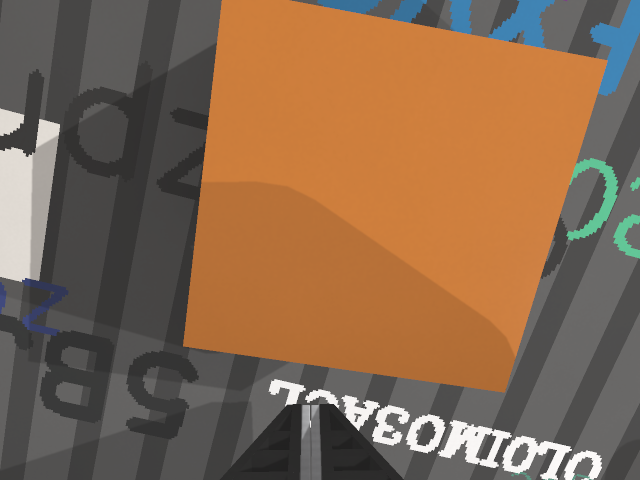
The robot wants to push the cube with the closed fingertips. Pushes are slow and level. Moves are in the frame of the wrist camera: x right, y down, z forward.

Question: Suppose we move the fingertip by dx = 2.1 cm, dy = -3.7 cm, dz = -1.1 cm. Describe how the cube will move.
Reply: It slides, and turns counterclockwise by about 10° (seen from above).
